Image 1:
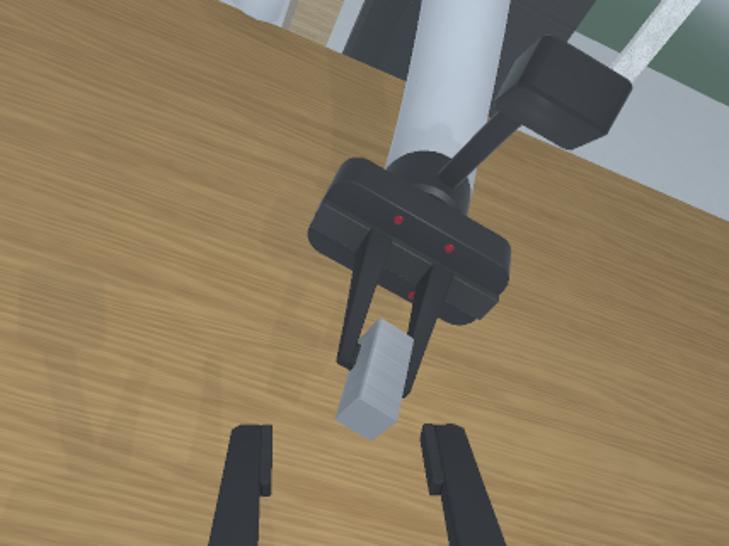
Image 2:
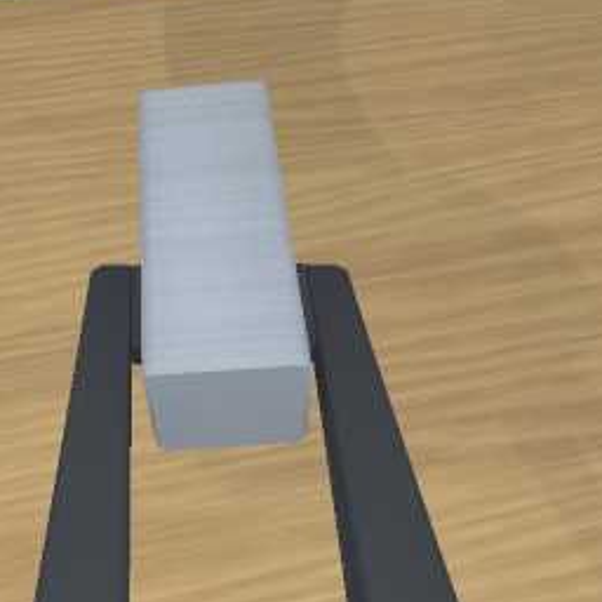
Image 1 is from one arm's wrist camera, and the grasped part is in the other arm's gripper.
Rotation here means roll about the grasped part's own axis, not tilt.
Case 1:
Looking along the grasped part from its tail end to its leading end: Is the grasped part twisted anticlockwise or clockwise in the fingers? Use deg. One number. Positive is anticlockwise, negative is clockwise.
+6

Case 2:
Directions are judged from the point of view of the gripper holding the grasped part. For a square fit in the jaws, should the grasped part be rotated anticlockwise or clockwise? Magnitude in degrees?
Clockwise, 6°

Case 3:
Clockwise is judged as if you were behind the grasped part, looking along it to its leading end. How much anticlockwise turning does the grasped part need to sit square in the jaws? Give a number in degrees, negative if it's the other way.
-6

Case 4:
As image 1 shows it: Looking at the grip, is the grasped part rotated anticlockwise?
No

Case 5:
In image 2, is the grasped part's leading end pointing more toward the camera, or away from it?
Away
